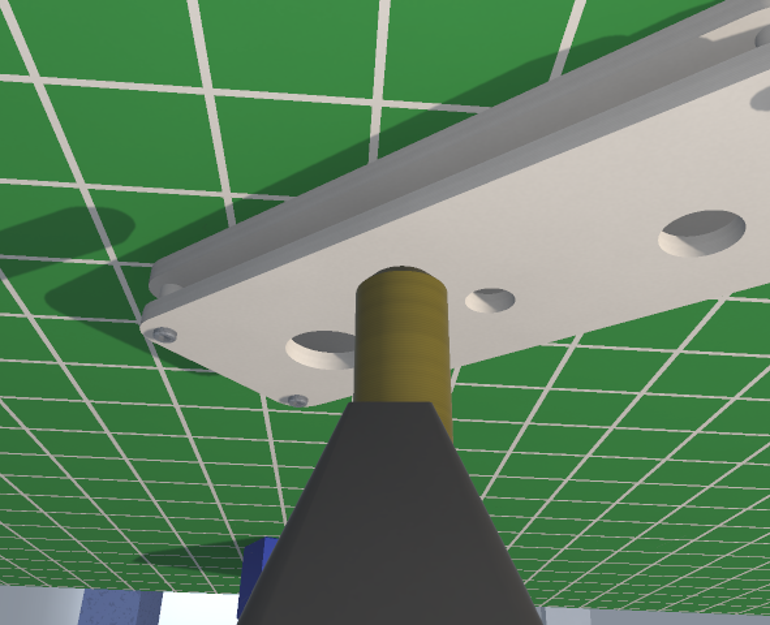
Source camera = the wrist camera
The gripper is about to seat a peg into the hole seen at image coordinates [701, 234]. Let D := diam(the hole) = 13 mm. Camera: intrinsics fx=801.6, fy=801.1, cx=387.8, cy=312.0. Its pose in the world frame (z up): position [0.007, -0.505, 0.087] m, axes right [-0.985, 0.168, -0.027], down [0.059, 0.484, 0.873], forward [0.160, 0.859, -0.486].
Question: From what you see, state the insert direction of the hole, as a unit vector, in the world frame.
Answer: [0.00, 0.00, -1.00]

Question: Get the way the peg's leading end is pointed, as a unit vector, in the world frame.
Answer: [0.02, -0.01, -1.00]

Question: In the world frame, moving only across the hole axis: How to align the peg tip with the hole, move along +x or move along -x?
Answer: -x

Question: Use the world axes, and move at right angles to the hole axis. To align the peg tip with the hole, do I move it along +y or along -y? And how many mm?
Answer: 15 mm +y

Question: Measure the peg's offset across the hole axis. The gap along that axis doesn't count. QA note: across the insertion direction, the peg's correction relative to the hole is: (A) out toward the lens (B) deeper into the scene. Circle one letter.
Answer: B

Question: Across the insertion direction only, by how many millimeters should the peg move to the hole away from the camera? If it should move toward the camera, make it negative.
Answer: +18 mm

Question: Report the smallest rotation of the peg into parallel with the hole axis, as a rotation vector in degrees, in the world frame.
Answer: [1, 1, 0]
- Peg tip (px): (401, 282)
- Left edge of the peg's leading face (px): (371, 286)
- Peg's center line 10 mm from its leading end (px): (402, 346)
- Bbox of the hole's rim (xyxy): [658, 210, 745, 257]
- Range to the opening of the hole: 13.5 cm
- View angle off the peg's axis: 59°
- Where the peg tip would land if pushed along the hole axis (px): (403, 200)
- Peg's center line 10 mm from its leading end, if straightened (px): (400, 345)
